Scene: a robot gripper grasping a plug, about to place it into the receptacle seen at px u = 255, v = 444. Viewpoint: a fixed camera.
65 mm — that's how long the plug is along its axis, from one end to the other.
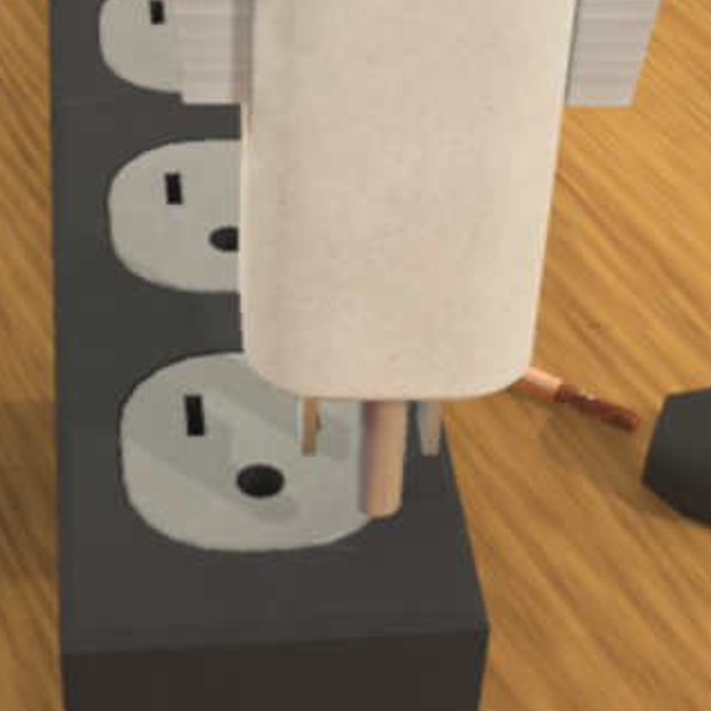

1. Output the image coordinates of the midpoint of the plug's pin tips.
x=371, y=469
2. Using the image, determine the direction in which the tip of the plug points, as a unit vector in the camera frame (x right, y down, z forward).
[-0.05, 0.79, 0.61]
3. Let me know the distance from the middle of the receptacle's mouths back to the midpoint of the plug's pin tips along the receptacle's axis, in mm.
7 mm
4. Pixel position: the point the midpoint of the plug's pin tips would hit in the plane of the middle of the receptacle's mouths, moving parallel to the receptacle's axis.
x=367, y=520
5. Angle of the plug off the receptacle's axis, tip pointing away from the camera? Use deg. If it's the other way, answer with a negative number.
-6
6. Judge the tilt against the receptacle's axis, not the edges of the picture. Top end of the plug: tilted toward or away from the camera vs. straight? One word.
away
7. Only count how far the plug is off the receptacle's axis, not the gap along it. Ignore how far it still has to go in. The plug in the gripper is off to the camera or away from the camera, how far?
To the camera, 11 mm.
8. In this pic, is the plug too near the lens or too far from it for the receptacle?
Too near
